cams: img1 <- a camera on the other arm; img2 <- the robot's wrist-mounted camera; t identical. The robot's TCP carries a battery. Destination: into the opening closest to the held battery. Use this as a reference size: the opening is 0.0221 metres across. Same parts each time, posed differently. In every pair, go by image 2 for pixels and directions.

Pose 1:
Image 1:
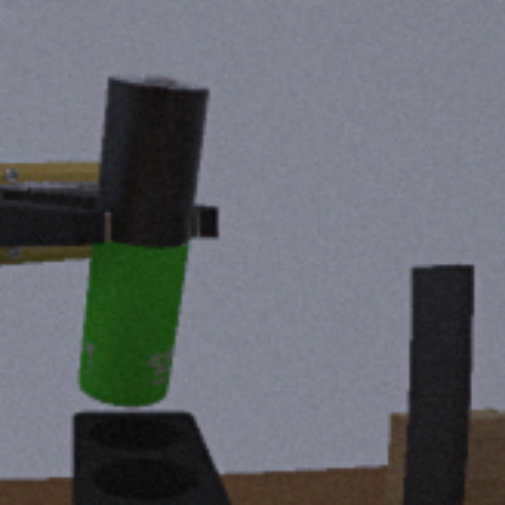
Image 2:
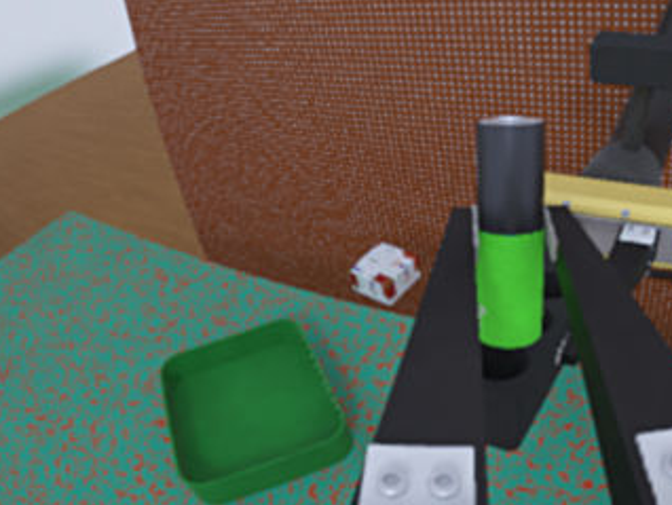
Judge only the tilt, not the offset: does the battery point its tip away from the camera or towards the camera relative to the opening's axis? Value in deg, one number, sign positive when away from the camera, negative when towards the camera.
-10.9
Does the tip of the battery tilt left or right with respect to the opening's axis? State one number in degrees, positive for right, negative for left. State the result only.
1.2
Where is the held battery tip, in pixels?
[508, 333]
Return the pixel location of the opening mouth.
[497, 359]

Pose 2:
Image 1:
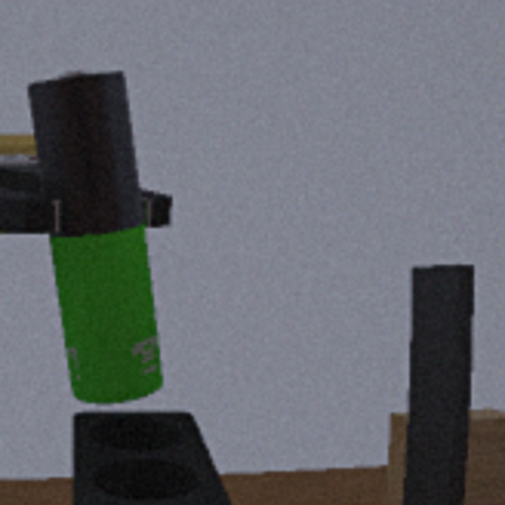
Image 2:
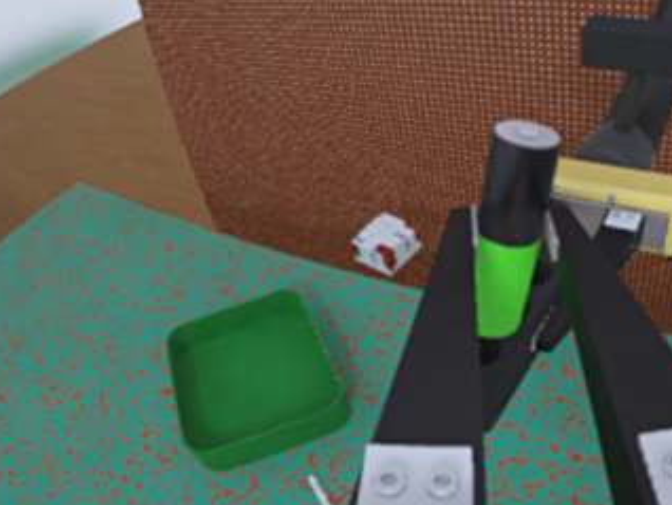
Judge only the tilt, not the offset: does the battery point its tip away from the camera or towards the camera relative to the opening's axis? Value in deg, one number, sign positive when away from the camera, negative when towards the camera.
1.6
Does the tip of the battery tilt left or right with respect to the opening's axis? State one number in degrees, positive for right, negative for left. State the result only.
-8.1
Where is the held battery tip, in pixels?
[489, 317]
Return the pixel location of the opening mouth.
[471, 346]
